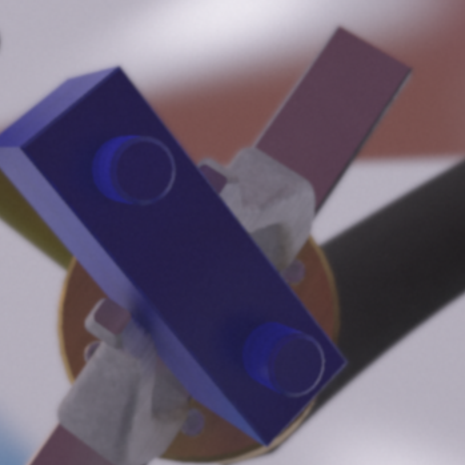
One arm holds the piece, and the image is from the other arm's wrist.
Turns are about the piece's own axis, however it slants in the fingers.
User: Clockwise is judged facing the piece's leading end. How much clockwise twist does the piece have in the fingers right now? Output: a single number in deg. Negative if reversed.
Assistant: 13
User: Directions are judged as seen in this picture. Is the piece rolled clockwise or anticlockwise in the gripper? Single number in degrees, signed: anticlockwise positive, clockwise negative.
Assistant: -13
